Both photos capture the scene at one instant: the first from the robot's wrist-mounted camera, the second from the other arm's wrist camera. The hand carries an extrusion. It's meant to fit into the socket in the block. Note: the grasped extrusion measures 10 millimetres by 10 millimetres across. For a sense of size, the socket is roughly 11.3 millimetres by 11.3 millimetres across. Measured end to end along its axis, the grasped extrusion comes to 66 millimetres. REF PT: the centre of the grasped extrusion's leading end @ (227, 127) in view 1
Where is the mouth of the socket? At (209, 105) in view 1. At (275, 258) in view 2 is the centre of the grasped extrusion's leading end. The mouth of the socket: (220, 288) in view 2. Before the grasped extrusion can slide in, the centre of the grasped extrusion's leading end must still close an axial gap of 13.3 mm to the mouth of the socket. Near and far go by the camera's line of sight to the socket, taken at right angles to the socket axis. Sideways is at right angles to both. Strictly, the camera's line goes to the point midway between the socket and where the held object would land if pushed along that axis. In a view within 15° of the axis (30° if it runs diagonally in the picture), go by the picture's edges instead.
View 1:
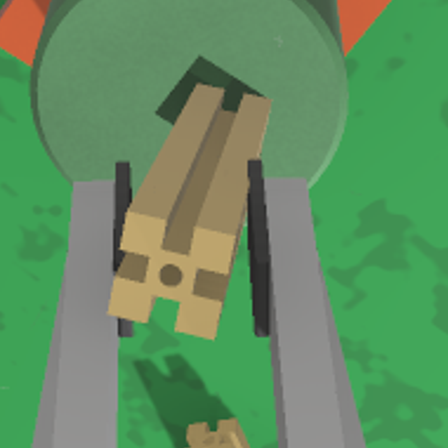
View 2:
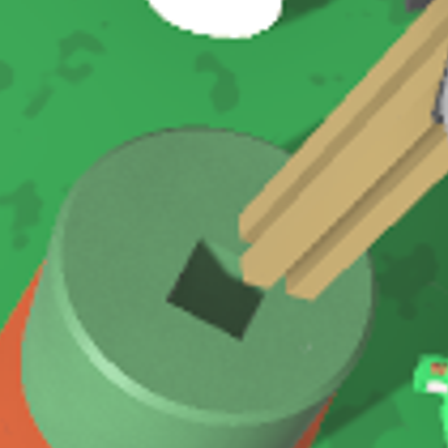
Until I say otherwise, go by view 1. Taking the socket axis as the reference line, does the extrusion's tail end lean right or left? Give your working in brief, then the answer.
Tip at (227, 127)
50 mm back along its center line: (188, 228)
If it were straight, that would be at (220, 354)
The difference has a component of 36.9 px left
At about 9.89 px/mm, that's 36.9 / 9.89 = 3.7 mm
Its tail end leans asin(3.7 / 50) = 4° that way, so its tip points right
=> Left
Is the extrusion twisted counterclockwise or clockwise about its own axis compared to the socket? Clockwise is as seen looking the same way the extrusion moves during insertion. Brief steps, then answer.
Across its tip, its midline runs from (190, 119) to (264, 135)
Matched to the socket, that would run from (196, 105) to (258, 149)
So it's rolled about 25° counterclockwise
=> Counterclockwise
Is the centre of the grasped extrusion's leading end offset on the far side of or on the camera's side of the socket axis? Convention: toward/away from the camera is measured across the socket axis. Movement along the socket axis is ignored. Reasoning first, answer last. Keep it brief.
View 1: tip at (227, 127), socket at (209, 105)
View 2: tip at (275, 258), socket at (220, 288)
Let g be the gap along the axis, d the offset away from view 1's camera, and s the offset to the right in view 1
s ≈ 2.5 mm
In view 1 it looks 2.8 mm out along the axis: 0.46 g + 0.89 d - 0.01 s = 2.8
In view 2 it looks 6.5 mm out along the axis: 0.5 g - 0.46 d - 0.73 s = 6.5
Solving: g = 13.3 mm, d = -3.7 mm
=> Camera's side
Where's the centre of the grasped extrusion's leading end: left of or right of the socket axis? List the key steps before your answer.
Tip at (227, 127), socket at (209, 105)
Gap along the axis ≈ 13.3 mm
Pushed straight in, it lands at (228, 83)
Its miss has a component of 17.7 px right
Scale that way ≈ 7.16 px/mm
Offset = 17.7 / 7.16 = 2.5 mm
=> Right
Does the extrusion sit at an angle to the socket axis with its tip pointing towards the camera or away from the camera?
Away
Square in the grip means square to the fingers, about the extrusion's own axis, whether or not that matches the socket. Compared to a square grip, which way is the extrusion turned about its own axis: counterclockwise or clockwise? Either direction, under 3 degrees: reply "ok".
Clockwise
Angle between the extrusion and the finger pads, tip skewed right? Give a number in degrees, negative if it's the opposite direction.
6
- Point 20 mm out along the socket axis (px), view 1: (206, 175)
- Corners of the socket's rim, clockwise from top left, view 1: (199, 54), (266, 97), (220, 154), (154, 113)
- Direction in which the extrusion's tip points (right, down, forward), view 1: [0.22, -0.12, 0.97]
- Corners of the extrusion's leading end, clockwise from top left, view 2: (239, 215), (307, 235), (312, 300), (242, 281)
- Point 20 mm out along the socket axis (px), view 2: (258, 214)
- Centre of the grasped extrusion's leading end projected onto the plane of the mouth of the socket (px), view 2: (249, 304)
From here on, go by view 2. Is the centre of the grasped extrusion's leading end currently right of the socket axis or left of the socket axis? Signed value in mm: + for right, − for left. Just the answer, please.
4.4
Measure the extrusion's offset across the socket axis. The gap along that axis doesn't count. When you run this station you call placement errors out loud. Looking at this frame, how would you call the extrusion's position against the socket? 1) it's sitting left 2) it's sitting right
2
